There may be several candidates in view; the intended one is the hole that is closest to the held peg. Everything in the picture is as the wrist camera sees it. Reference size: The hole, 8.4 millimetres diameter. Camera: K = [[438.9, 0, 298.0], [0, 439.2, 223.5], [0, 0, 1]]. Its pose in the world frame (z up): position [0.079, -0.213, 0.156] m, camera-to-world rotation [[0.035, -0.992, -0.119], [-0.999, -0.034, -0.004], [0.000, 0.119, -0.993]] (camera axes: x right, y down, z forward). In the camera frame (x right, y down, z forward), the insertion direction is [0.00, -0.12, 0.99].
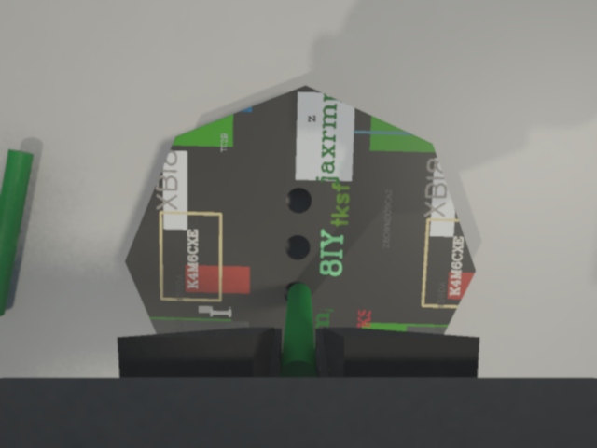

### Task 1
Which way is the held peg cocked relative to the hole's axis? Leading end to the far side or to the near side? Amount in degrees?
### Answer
0°
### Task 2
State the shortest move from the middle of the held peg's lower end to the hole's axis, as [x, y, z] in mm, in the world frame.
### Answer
[-0.1, 1.0, 0.0]
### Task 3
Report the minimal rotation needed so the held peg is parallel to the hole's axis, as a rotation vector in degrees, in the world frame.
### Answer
[0, 0, 0]
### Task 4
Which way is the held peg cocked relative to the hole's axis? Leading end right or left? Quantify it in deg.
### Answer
0°
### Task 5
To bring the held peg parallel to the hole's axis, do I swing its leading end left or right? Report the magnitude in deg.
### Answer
0°
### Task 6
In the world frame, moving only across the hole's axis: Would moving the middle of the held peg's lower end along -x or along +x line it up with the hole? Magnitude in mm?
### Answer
0.1 mm -x
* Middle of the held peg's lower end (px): [299, 294]
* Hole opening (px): [296, 293]
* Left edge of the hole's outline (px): [283, 293]
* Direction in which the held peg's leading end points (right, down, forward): [0.01, -0.12, 0.99]
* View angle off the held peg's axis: 16°
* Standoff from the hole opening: 1.6 mm
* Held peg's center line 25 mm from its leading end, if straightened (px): [299, 319]
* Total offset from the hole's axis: 1.1 mm
